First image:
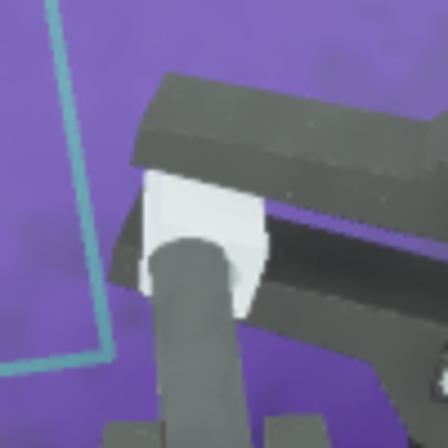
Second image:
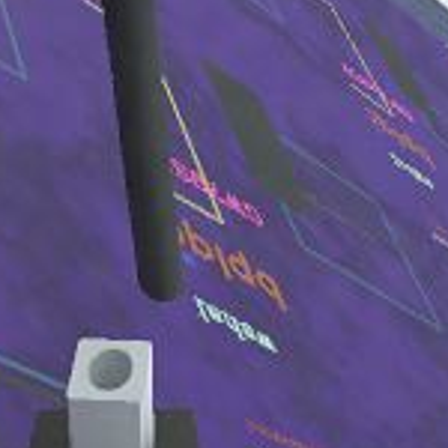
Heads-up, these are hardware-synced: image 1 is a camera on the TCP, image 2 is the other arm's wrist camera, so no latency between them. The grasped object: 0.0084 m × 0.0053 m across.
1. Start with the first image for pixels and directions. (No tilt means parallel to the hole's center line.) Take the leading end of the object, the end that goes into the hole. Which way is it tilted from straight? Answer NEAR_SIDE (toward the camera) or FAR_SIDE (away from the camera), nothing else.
NEAR_SIDE

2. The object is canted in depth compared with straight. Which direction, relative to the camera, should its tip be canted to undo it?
Away from the camera

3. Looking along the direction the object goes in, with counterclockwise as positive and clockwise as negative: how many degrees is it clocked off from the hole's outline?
19°

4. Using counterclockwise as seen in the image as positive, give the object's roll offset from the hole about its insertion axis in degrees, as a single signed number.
19

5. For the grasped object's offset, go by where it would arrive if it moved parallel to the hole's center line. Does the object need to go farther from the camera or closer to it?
Farther from the camera, by 6.8 mm.

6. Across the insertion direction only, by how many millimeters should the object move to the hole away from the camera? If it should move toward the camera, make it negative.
+6.8 mm

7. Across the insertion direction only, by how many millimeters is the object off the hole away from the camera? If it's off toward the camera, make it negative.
-6.8 mm

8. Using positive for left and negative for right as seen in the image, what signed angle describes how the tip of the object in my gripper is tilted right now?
3°

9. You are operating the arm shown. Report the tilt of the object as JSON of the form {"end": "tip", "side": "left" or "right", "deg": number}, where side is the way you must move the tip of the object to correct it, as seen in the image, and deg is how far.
{"end": "tip", "side": "right", "deg": 3}

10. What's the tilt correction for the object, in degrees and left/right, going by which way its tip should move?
3° right

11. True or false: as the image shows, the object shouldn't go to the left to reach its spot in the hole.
True

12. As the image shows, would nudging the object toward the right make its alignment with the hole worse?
No

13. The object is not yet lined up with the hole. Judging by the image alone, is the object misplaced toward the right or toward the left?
Toward the left
